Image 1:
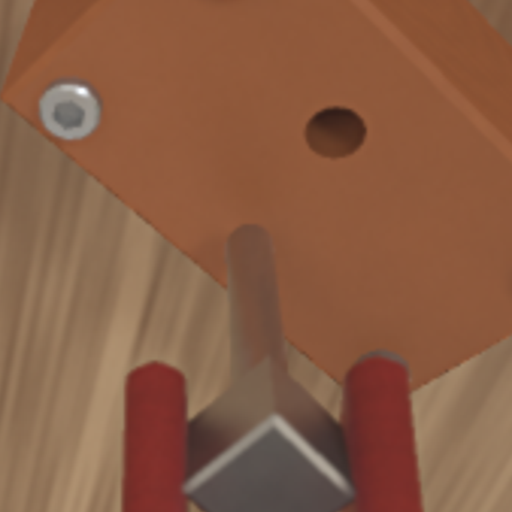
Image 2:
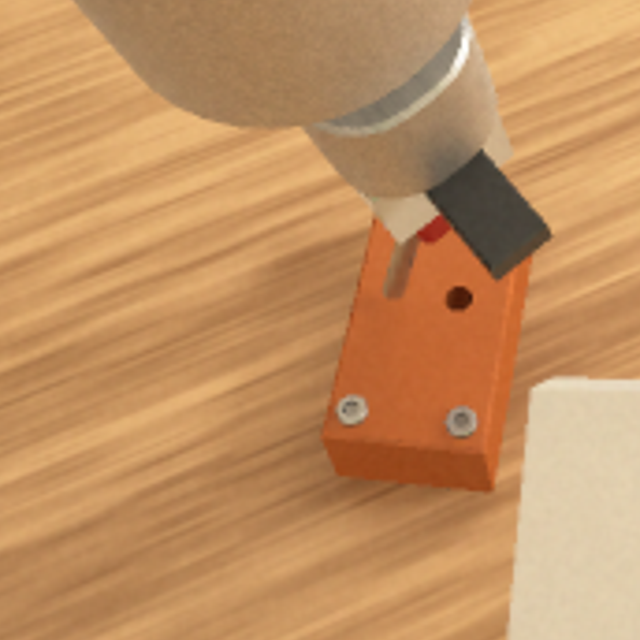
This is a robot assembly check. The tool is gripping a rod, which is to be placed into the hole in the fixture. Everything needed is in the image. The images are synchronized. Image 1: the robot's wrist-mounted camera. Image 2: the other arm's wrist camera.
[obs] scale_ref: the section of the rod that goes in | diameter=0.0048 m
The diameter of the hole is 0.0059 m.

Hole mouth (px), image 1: (335, 133)
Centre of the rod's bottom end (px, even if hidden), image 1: (249, 243)
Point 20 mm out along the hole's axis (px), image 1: (327, 258)
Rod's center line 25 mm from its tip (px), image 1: (257, 347)
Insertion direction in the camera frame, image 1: [0.18, -0.72, 0.67]
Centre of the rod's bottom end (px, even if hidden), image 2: (393, 292)
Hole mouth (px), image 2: (458, 298)
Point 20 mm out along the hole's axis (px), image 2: (448, 252)
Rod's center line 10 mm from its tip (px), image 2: (400, 265)
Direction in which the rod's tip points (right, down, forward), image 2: [-0.25, 0.66, 0.70]
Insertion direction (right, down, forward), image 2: [0.03, 0.61, 0.79]
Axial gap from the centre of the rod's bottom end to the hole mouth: 4.3 mm
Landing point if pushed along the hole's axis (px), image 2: (395, 301)
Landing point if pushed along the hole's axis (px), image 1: (252, 218)

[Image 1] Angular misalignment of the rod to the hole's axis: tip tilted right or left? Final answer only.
Left

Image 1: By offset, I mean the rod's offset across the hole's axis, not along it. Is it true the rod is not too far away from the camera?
No

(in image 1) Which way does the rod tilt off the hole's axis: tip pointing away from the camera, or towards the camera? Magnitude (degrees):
16 degrees away
